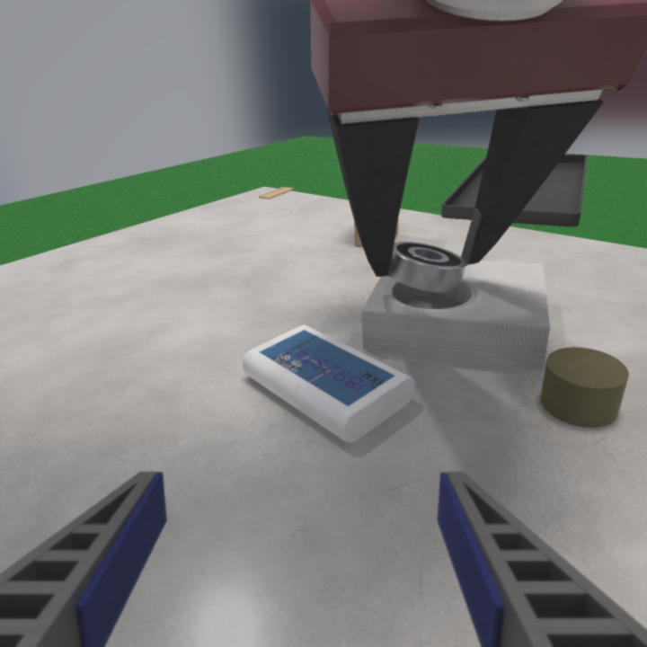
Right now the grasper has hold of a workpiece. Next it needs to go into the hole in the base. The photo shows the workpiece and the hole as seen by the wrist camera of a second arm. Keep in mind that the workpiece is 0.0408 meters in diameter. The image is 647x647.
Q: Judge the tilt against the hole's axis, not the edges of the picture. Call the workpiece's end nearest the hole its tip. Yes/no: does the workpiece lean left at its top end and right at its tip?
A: no
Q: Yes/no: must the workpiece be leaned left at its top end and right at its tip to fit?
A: yes
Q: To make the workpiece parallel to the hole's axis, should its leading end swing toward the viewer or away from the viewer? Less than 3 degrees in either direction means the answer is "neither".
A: Away
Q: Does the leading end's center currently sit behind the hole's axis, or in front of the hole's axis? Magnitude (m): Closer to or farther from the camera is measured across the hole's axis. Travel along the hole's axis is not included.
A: 0.0050 m behind
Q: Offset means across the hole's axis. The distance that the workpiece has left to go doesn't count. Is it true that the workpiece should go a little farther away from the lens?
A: No
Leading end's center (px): [422, 276]
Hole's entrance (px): [431, 290]
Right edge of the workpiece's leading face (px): [459, 285]
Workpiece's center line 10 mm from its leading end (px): [427, 259]
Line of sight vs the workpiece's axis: 72 degrees
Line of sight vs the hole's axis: 65 degrees
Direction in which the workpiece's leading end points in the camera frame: [-0.17, 0.88, 0.43]
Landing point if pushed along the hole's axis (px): [422, 286]
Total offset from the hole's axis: 0.0072 m
